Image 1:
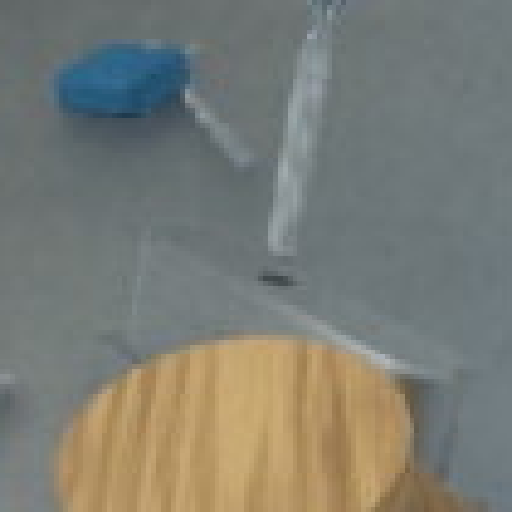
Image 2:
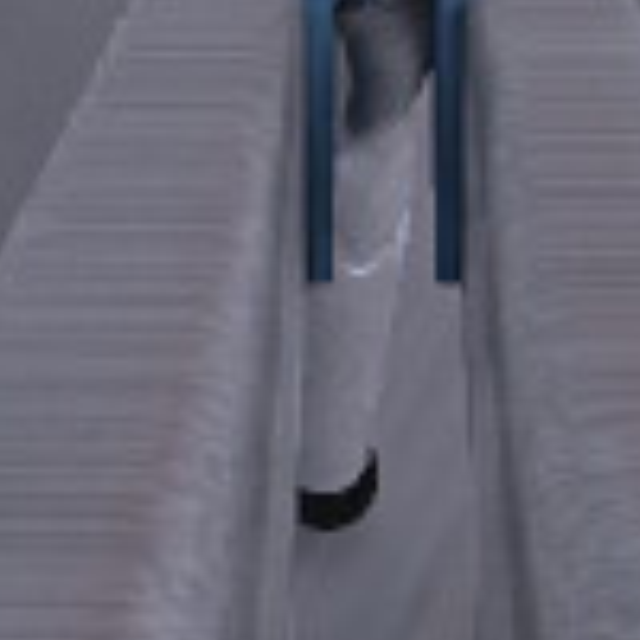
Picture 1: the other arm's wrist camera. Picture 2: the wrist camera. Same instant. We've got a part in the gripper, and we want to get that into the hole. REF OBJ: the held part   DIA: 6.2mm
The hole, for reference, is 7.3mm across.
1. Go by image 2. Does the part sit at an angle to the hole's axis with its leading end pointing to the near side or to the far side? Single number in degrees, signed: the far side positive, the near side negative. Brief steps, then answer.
If it were straight, the part would be seen about 23° from end-on
It's seen about 21° from end-on
Its back end leans 23 - 21 = 2° to the near side, so its leading end points to the far side
Final answer: 2

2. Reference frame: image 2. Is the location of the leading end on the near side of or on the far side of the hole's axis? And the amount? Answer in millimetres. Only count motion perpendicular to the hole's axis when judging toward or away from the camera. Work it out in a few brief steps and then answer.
Image 2: leading end at [323, 449], hole at [327, 474]
Image 1: leading end at [281, 254], hole at [277, 279]
Let g be the gap along the axis, d the offset away from image 2's camera, and s the offset to the right in image 2
s ≈ -0.3 mm
In image 2 it looks 1.5 mm out along the axis: 0.38 g + 0.93 d = 1.5
In image 1 it looks 4.8 mm out along the axis: 0.97 g - 0.07 d - 0.24 s = 4.8
Solving: g = 4.8 mm, d = -0.4 mm
Final answer: near side, 0.4 mm

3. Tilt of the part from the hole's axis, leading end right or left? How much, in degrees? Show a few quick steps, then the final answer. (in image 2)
Leading end at [323, 449]
50 mm back along its center line: [375, 77]
If it were straight, that would be at [325, 51]
The difference has a component of 50.3 px right
At about 18.27 px/mm, that's 50.3 / 18.27 = 2.8 mm
Its back end leans asin(2.8 / 50) = 3° that way, so its leading end points left
Final answer: left, 3 degrees

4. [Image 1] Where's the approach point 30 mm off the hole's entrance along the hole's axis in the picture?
[310, 122]

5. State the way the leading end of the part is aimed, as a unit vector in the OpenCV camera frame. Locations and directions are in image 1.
[-0.18, 0.92, 0.34]

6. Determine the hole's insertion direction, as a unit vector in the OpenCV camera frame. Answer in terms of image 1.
[-0.22, 0.93, 0.29]

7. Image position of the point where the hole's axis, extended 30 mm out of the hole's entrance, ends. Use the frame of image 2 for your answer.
[328, 266]

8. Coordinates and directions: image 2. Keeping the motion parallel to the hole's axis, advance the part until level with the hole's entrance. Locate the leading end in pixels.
[323, 479]

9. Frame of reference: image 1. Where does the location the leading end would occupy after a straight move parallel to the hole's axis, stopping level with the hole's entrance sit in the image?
[276, 279]
